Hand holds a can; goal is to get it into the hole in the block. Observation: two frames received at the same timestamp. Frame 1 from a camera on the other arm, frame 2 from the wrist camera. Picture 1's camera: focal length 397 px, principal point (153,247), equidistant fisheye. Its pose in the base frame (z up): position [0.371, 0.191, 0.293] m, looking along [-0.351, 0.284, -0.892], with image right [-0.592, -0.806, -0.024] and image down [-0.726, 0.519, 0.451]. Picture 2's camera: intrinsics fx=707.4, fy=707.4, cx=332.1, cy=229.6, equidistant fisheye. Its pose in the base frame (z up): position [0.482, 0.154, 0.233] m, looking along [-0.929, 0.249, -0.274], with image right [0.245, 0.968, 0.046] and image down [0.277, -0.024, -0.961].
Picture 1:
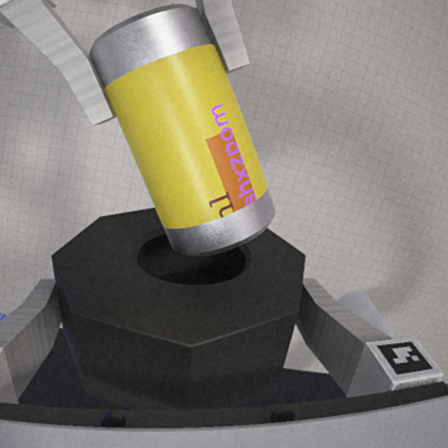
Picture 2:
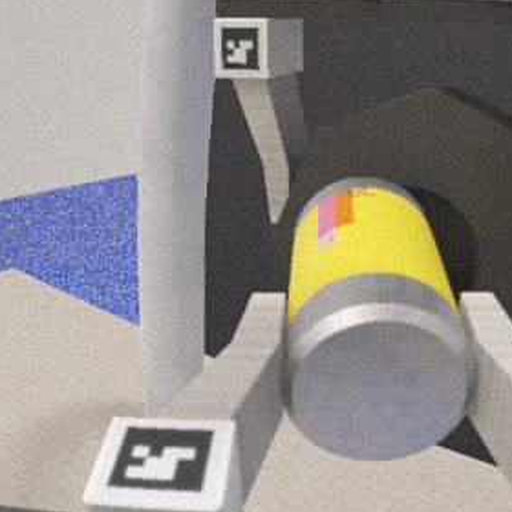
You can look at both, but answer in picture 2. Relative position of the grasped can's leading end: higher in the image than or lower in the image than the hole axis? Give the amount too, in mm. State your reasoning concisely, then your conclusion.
Leading end at (362,237), hole at (406,261)
Gap along the axis ≈ 10.8 mm
Pushed straight in, it lands at (375,228)
Its miss has a component of 29.4 px toward the top of the picture
Scale that way ≈ 3.67 px/mm
Offset = 29.4 / 3.67 = 8.0 mm
Answer: Higher, 8.0 mm

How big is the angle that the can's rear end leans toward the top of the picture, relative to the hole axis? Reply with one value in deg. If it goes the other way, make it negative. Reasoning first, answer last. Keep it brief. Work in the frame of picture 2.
Leading end at (362,237)
50 mm back along its center line: (374,344)
If it were straight, that would be at (272,294)
The difference has a component of 45.4 px toward the bottom of the picture
At about 5.01 px/mm, that's 45.4 / 5.01 = 9.1 mm
Its rear end leans asin(9.1 / 50) = 10° that way, so its leading end points toward the top of the picture
Answer: -10

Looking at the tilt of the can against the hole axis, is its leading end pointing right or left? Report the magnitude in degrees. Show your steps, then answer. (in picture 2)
Leading end at (362,237)
50 mm back along its center line: (374,344)
If it were straight, that would be at (272,294)
The difference has a component of 93.4 px right
At about 4.97 px/mm, that's 93.4 / 4.97 = 18.8 mm
Its rear end leans asin(18.8 / 50) = 22° that way, so its leading end points left
Answer: Left, 22°

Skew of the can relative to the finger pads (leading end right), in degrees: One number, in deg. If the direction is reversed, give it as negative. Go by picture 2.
0

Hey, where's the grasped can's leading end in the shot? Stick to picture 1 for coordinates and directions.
(225,232)

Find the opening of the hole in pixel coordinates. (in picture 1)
(191,251)

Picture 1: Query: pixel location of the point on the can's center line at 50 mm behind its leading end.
(163,76)

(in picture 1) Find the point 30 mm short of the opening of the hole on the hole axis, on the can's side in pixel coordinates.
(196,164)

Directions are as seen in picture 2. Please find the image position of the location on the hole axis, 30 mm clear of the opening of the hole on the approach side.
(369,293)

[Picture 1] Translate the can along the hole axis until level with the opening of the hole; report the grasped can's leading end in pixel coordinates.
(222,263)

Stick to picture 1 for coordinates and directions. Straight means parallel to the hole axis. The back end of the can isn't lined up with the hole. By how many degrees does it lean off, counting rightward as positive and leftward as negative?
-24°

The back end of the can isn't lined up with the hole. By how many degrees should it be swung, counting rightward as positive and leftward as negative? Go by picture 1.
+24°
